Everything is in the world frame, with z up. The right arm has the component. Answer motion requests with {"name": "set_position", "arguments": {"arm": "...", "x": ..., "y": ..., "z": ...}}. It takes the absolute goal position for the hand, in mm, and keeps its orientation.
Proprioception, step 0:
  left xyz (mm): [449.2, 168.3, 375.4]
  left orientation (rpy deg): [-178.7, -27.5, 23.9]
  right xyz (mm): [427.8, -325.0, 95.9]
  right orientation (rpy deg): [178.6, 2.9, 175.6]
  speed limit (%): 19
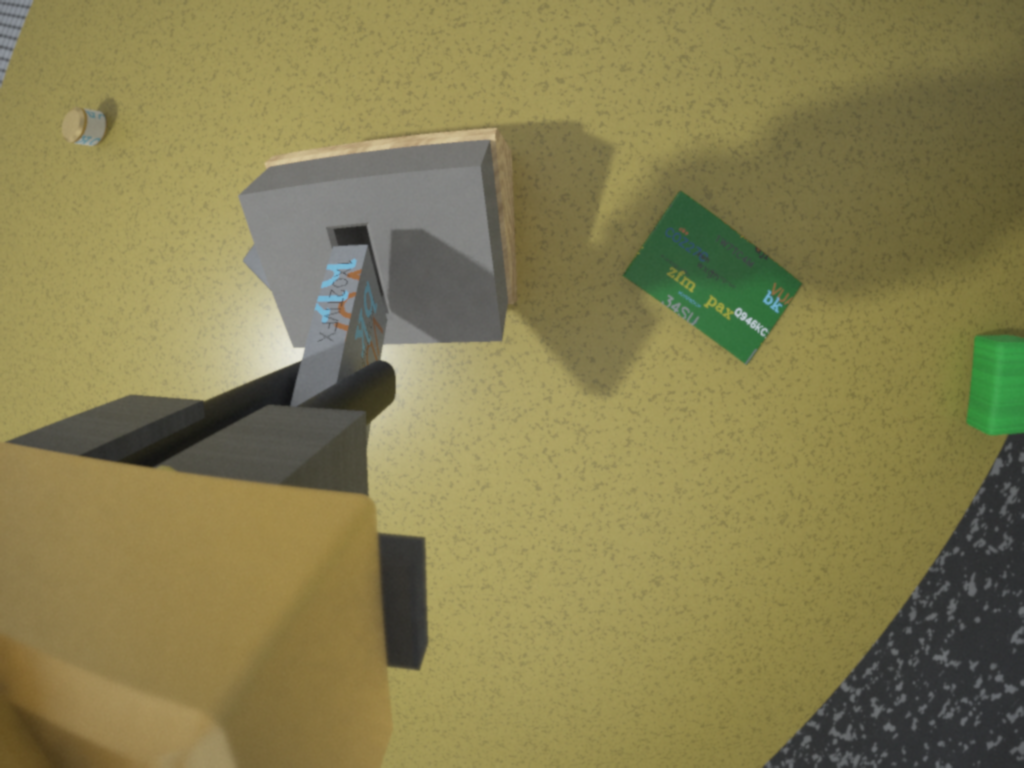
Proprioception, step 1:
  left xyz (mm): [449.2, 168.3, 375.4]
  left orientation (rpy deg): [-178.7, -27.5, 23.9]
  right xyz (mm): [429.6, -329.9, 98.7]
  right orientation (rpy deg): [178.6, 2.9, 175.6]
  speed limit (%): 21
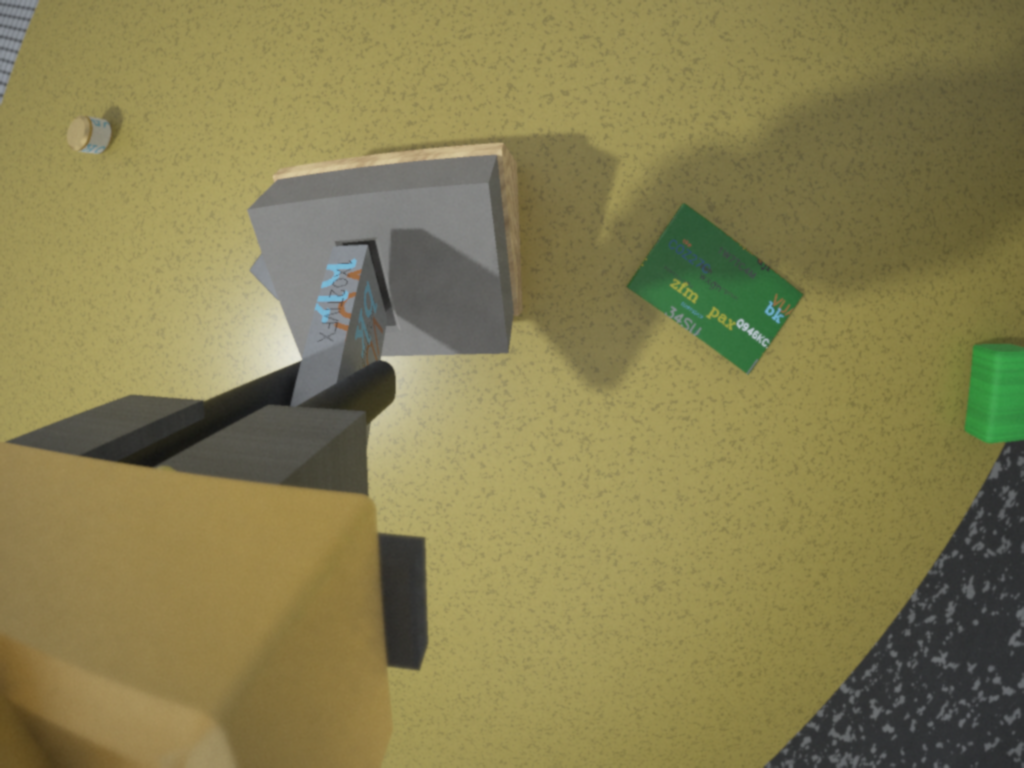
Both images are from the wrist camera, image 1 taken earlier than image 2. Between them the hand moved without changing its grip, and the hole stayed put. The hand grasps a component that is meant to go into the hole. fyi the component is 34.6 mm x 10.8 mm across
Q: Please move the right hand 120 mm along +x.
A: {"name": "set_position", "arguments": {"arm": "right", "x": 549.6, "y": -329.9, "z": 98.7}}
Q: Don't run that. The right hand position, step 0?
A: [427.8, -325.0, 95.9]
